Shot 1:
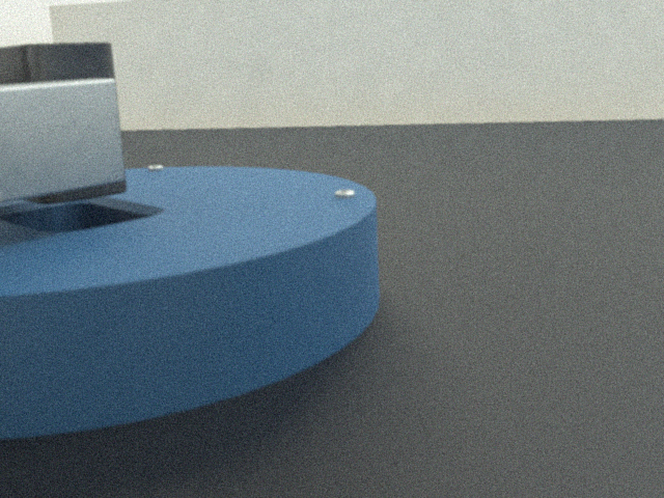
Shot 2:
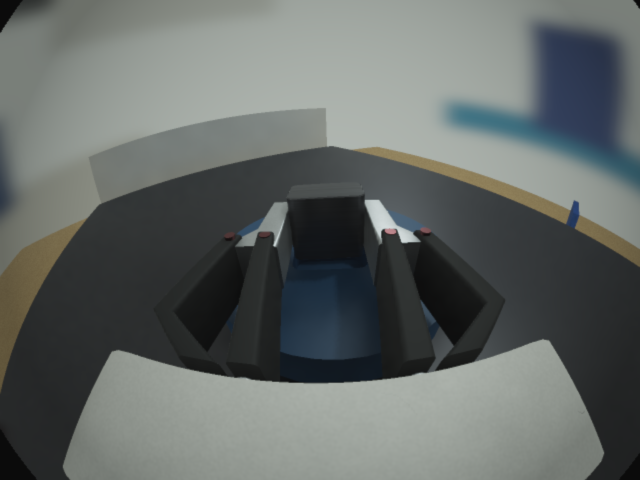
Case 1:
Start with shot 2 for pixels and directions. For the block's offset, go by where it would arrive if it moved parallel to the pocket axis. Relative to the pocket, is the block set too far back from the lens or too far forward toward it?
Too far forward toward the lens, 3.3 mm.

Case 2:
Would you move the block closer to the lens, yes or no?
No
